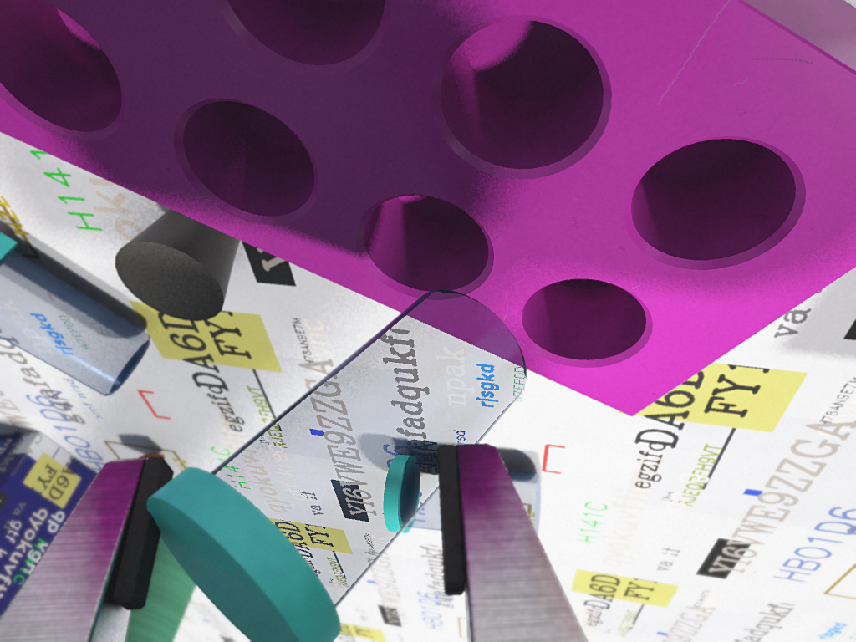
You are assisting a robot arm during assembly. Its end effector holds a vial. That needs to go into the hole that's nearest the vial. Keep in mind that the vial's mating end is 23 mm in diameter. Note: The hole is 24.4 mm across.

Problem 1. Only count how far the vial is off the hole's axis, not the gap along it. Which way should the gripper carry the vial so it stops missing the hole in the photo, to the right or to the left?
It should carry it to the left.
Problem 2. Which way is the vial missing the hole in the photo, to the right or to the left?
It's missing it to the right.
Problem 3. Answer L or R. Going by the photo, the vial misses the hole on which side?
R
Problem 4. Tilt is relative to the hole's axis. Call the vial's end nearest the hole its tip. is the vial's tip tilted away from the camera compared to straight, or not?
yes
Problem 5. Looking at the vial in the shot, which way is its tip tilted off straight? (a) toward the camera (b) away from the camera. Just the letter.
b
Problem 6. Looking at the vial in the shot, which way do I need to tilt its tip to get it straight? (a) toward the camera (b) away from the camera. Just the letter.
a
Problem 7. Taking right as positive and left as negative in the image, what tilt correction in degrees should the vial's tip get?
-27°
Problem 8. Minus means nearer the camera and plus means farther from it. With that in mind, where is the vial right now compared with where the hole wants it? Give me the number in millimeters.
-2.4 mm
